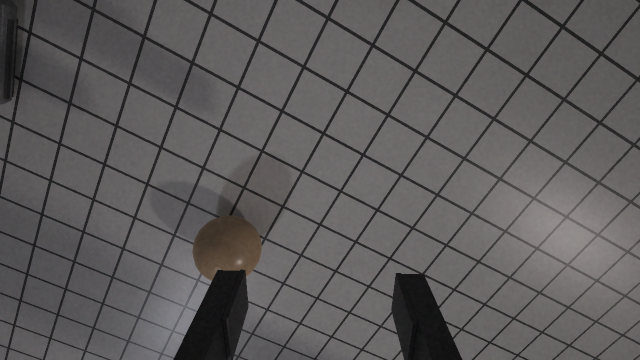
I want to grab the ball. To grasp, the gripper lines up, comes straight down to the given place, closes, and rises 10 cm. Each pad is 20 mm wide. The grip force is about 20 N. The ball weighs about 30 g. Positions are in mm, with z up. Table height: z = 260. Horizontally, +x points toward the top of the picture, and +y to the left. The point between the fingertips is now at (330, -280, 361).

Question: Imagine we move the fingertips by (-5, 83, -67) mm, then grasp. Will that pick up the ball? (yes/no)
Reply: no
